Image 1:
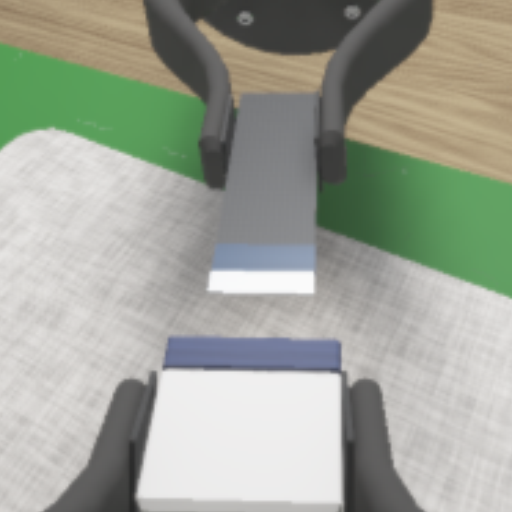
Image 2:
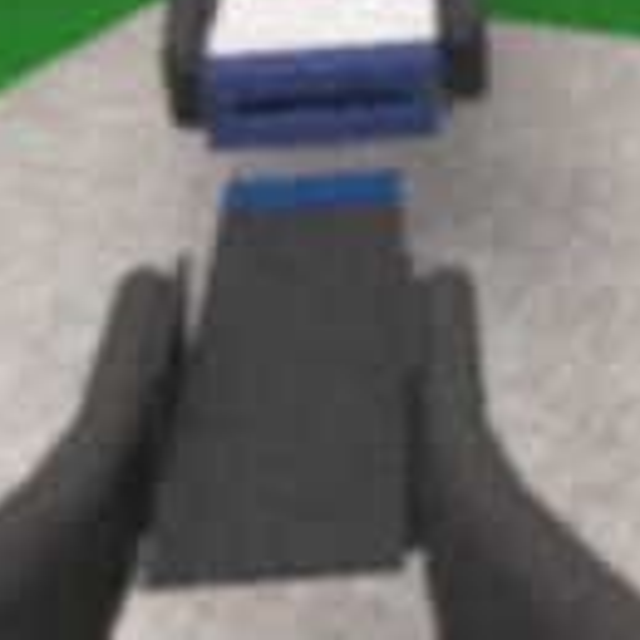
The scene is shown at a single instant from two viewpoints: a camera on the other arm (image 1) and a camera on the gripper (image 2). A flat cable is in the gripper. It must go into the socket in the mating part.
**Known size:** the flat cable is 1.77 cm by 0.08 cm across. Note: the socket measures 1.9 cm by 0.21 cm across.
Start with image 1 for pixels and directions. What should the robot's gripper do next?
It's lined up and straight, so push it straight in.
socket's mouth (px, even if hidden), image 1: (255, 357)
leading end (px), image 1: (261, 293)
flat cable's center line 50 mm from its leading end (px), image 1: (278, 104)
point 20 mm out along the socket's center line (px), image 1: (264, 252)
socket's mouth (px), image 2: (321, 105)
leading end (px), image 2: (316, 157)
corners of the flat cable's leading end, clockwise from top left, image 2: (230, 160), (401, 147), (401, 154), (230, 167)
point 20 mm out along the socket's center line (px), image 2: (311, 203)
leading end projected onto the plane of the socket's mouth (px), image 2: (321, 104)
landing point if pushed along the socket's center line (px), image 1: (255, 356)
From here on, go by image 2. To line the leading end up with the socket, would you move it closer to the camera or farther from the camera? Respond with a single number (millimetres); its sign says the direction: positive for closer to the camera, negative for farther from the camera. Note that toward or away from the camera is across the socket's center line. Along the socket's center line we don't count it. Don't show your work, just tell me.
-0.1
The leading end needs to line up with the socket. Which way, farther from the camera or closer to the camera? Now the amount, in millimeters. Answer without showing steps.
farther, 0.1 mm
